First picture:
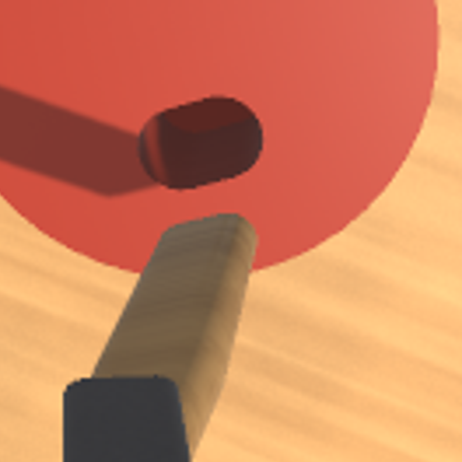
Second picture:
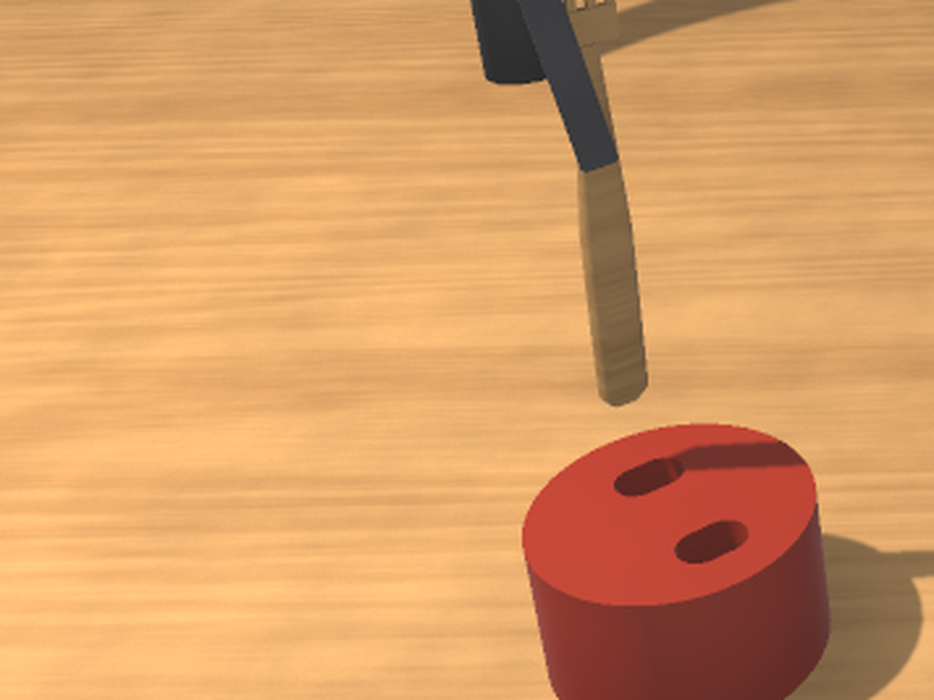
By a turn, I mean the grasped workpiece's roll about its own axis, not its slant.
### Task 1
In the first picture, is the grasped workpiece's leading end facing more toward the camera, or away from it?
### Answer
Away

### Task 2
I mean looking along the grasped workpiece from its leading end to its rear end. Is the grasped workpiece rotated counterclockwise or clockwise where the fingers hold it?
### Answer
Clockwise

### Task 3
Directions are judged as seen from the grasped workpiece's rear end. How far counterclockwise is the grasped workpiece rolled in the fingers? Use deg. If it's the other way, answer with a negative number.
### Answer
15

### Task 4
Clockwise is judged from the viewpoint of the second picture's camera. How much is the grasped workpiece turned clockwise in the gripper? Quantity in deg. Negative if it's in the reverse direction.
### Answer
-15

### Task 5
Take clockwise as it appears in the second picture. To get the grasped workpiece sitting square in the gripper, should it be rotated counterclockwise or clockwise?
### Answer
Clockwise
